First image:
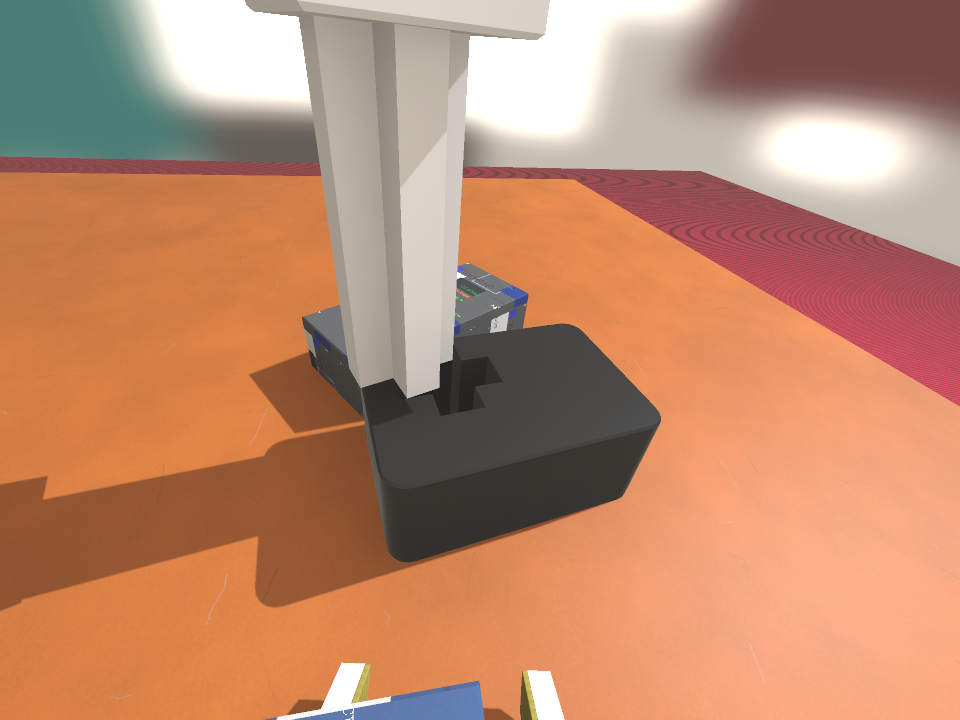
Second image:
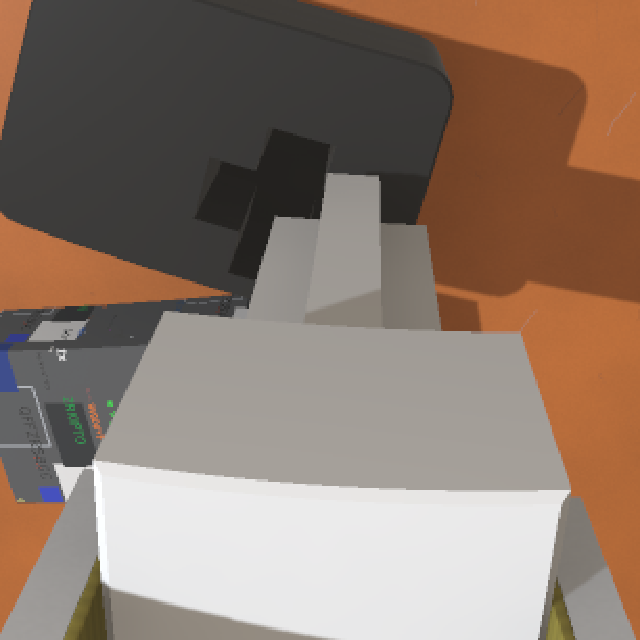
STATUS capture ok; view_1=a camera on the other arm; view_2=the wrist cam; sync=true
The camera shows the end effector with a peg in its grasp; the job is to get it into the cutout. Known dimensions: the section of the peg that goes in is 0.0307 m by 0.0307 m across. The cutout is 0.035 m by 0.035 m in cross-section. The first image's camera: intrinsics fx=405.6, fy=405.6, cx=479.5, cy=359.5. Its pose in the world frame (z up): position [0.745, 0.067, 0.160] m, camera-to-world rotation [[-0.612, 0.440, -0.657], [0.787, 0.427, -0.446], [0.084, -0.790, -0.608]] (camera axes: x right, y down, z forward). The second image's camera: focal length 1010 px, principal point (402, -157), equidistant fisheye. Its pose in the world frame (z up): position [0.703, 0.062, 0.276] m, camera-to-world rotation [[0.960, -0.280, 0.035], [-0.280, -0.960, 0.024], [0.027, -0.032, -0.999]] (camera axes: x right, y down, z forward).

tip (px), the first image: (402, 363)
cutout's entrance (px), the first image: (447, 376)
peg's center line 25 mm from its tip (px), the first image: (399, 294)
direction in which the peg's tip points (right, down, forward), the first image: [-0.08, 0.79, 0.61]
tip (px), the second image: (349, 244)
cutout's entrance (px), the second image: (280, 211)
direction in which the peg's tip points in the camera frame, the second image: [-0.03, 0.03, 1.00]
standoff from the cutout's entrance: 8.1 mm
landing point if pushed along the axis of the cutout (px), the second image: (350, 231)
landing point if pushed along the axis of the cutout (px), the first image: (403, 383)
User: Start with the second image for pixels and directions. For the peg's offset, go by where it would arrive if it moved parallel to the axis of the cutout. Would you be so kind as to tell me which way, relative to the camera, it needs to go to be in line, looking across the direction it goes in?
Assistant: Toward the camera
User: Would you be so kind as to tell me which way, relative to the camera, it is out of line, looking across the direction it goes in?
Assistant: Away from the camera
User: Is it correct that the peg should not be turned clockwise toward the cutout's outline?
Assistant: No
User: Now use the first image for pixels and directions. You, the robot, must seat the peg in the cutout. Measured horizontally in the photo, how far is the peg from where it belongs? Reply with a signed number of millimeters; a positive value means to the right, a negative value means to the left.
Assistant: -14.9 mm
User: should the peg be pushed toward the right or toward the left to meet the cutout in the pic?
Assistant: toward the right
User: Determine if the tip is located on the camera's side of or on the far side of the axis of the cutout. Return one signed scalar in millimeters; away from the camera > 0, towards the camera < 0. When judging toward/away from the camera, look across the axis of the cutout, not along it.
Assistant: -3.5
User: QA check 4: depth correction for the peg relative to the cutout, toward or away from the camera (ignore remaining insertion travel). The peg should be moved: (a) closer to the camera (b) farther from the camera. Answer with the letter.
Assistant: b
